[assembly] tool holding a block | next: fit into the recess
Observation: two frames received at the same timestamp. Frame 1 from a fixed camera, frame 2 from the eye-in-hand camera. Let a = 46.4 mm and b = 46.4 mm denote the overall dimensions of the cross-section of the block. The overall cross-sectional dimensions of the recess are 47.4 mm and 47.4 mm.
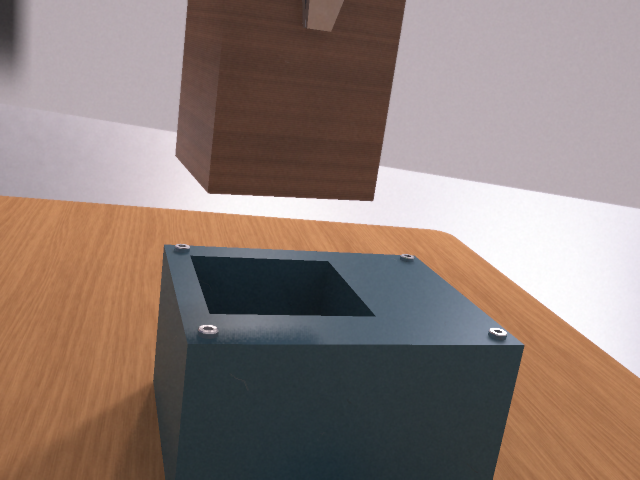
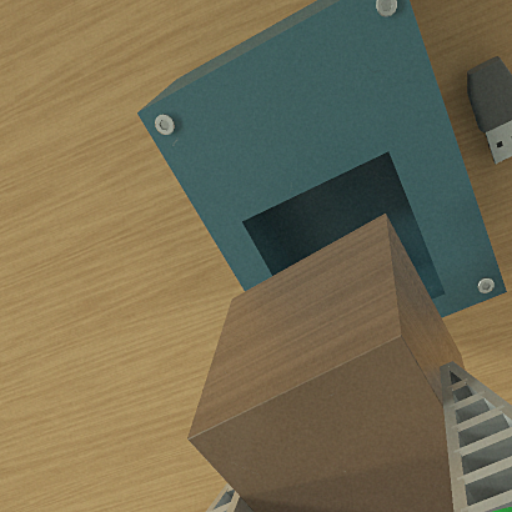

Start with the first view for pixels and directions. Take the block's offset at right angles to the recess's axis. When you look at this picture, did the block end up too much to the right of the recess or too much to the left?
left
